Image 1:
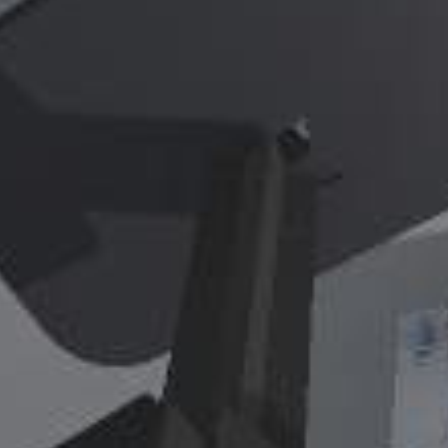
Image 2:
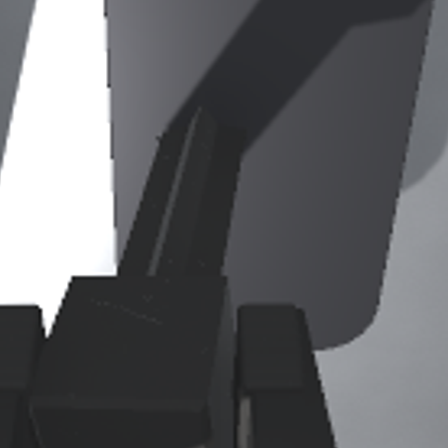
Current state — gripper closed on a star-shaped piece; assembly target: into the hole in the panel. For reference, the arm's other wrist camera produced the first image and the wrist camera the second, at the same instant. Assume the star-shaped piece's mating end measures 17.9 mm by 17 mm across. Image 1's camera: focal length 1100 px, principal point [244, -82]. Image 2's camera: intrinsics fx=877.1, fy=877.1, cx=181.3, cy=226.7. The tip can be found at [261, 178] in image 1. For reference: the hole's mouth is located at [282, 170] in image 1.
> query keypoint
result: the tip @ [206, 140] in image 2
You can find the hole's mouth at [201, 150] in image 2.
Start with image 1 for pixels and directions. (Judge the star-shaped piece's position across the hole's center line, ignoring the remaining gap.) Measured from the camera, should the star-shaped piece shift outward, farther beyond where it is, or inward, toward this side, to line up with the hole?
Inward
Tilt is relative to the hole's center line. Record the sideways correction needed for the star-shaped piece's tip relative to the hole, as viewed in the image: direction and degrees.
Right, 6°
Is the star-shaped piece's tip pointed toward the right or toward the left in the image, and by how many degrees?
Toward the left, 6°
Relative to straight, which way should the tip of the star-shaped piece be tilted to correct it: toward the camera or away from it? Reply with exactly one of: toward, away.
away
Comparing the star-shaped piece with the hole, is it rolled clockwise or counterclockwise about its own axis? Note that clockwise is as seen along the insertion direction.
Counterclockwise
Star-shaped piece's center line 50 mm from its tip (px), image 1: [230, 428]
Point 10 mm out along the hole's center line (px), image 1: [273, 202]
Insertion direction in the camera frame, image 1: [0.18, -0.29, 0.94]
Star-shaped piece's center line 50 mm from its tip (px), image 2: [170, 288]
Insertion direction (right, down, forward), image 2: [0.00, -0.58, 0.81]
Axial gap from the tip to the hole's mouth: 1.2 mm
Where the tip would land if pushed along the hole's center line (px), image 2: [206, 137]
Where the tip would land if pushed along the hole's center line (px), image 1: [262, 174]
